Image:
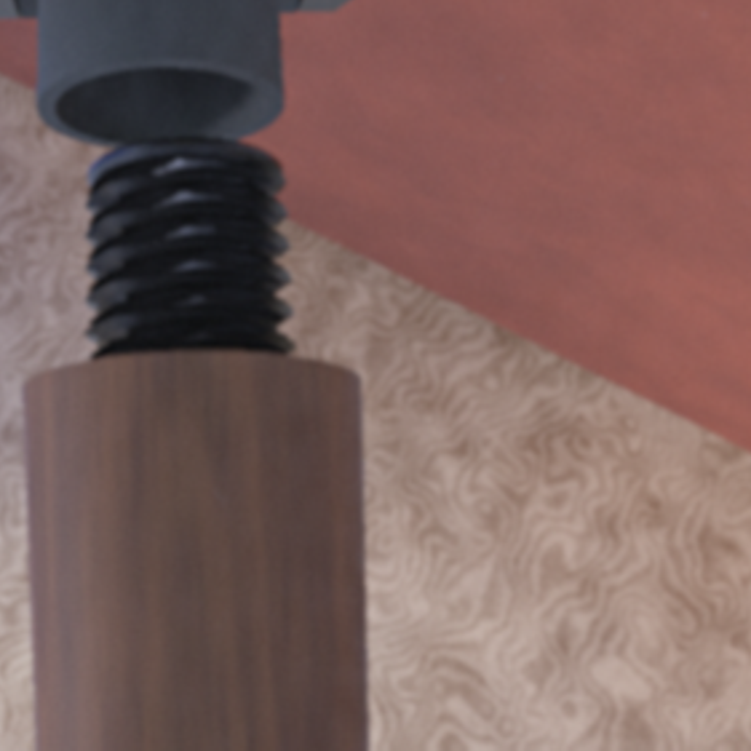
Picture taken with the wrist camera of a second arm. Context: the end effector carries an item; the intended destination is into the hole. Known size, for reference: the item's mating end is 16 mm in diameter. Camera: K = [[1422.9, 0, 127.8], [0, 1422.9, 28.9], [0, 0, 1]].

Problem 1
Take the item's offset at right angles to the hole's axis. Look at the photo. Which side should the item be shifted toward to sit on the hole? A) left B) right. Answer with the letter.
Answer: A

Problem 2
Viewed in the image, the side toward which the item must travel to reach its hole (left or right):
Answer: Left

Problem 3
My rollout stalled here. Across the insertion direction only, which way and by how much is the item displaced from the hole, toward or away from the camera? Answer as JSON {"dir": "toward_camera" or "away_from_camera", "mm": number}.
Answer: {"dir": "toward_camera", "mm": 2}

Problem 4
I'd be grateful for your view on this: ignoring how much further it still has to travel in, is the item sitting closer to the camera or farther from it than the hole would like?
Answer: closer

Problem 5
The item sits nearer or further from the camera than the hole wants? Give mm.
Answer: Nearer, 2 mm.
